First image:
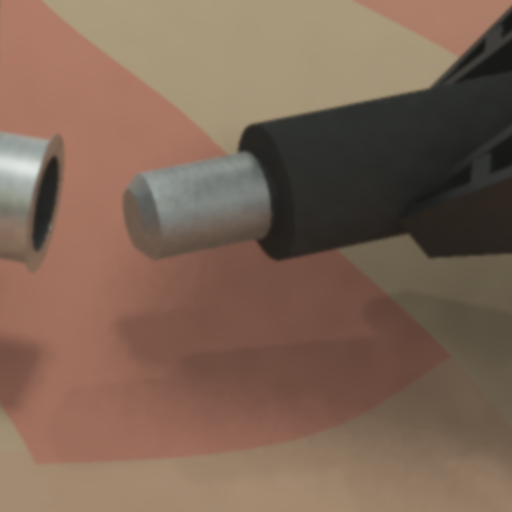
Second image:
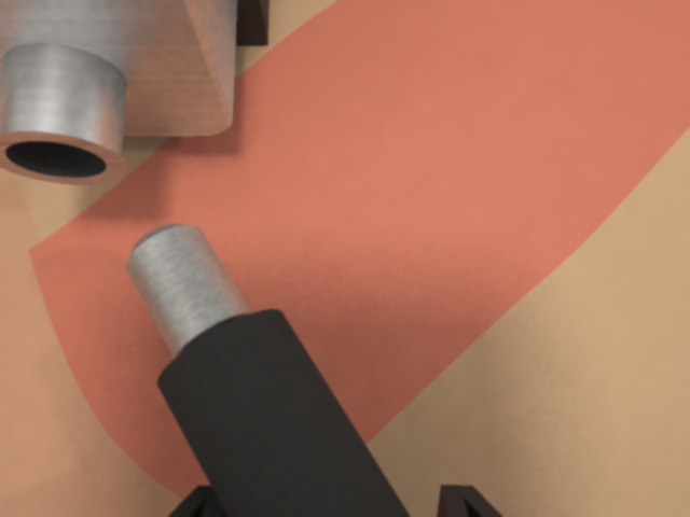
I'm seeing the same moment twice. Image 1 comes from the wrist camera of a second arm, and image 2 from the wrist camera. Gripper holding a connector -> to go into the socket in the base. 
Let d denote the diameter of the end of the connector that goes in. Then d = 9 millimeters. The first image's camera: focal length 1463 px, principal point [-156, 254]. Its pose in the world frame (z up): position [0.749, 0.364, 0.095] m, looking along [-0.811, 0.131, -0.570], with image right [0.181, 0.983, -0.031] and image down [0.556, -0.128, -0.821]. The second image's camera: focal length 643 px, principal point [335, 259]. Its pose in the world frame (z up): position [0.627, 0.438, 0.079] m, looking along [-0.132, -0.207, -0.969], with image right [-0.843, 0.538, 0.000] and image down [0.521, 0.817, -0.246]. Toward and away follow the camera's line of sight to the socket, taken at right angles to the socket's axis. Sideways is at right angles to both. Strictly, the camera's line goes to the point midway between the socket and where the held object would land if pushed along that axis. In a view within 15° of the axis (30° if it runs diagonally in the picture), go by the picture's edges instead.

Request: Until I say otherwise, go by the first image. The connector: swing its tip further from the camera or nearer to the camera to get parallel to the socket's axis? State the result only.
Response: Further
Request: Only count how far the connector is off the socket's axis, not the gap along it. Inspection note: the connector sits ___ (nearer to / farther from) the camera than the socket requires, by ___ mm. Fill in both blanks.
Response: Farther from, 11.0 mm
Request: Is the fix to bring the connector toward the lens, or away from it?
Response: Toward the lens, 11.0 mm.
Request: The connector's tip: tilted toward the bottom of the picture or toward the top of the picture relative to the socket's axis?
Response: Down
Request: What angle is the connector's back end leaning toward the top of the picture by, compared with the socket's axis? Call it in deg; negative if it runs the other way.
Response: 22
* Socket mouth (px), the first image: [45, 203]
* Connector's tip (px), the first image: [132, 219]
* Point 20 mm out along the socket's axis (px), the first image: [258, 242]
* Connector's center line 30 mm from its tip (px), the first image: [412, 162]
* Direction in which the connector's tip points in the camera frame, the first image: [-0.98, 0.20, -0.08]
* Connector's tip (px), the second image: [159, 241]
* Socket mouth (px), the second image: [57, 160]
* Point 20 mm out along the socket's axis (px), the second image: [35, 359]
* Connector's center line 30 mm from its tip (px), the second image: [304, 491]
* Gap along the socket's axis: 6.9 mm
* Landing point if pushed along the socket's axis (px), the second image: [163, 181]
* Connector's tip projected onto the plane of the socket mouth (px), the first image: [66, 207]
